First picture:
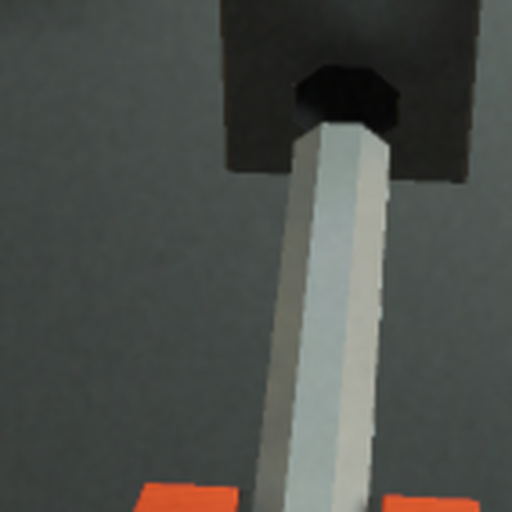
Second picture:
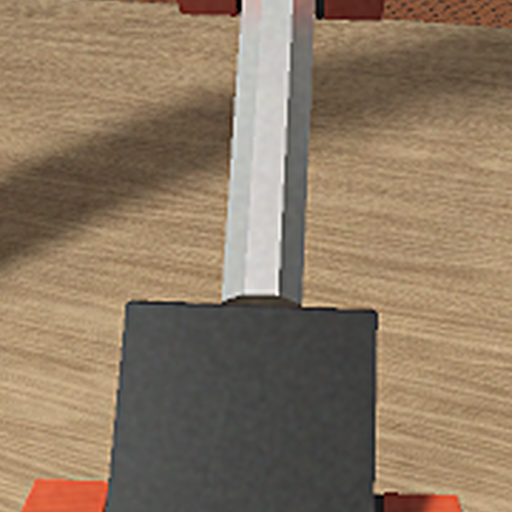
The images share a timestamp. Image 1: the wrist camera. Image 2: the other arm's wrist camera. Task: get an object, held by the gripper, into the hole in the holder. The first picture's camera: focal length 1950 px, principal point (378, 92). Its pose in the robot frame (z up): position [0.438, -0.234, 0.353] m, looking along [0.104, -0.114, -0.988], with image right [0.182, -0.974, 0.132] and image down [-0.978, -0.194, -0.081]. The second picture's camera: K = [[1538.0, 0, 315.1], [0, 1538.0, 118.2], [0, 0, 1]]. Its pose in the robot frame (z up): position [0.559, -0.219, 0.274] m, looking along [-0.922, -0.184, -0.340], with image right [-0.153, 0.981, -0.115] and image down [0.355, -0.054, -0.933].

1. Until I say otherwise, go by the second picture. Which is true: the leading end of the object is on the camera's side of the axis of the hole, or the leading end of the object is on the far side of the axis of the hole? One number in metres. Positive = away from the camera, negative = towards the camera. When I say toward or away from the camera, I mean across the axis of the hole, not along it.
0.000
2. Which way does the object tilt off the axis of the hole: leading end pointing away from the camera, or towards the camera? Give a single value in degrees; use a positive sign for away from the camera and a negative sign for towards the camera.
0
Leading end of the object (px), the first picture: (341, 158)
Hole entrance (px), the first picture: (346, 106)
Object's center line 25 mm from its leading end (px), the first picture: (317, 440)
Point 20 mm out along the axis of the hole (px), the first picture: (328, 312)
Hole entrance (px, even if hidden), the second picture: (258, 371)
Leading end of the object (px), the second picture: (262, 308)
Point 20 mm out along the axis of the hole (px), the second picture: (270, 152)
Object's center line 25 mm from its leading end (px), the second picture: (276, 49)
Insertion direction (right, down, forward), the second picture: [-0.04, 0.89, -0.46]
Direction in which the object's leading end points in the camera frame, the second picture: [-0.04, 0.89, -0.46]
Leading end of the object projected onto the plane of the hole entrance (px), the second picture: (258, 371)
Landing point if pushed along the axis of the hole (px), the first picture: (346, 106)
